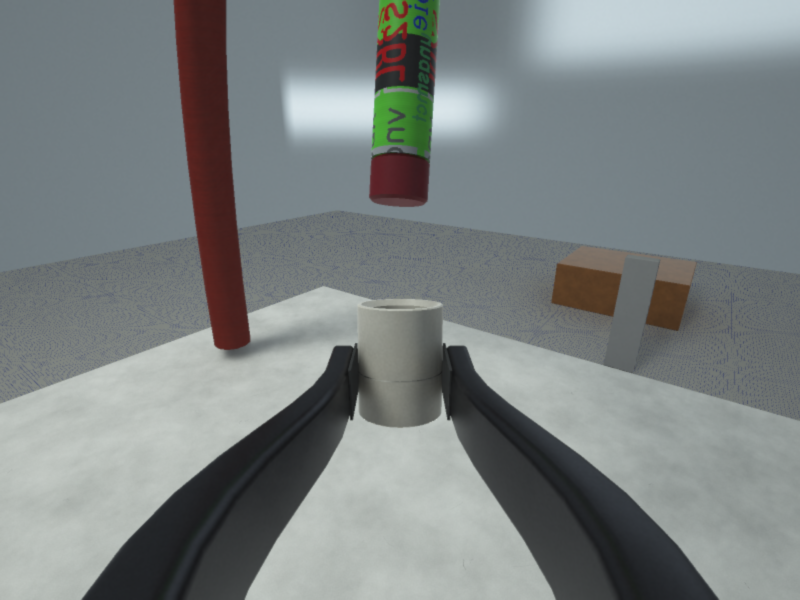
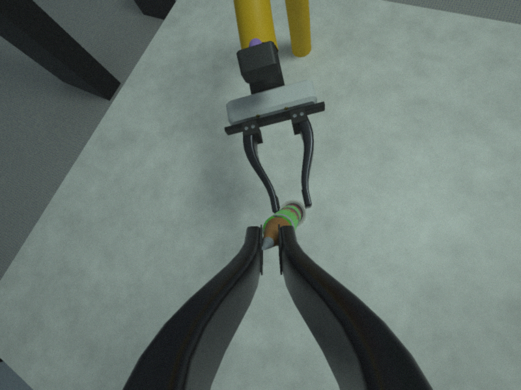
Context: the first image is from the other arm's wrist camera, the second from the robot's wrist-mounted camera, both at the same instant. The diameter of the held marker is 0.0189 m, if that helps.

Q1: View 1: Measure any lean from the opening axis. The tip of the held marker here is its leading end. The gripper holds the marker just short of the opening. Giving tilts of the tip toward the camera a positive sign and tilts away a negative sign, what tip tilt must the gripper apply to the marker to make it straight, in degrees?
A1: -3°

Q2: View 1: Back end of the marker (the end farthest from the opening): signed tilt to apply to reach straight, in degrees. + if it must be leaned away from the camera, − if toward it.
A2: -3°
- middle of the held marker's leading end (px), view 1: (398,202)
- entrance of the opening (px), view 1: (400,303)
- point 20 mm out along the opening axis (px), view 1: (400,243)
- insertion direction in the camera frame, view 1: [0.00, 0.99, 0.12]
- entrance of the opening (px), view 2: (292,213)
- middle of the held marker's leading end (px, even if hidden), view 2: (291,214)
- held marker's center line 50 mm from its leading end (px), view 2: (285,221)
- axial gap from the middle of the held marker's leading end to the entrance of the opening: 33 mm
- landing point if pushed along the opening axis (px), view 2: (292,212)
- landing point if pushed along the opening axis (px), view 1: (398,304)

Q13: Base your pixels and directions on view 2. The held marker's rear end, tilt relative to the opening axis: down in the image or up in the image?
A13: down
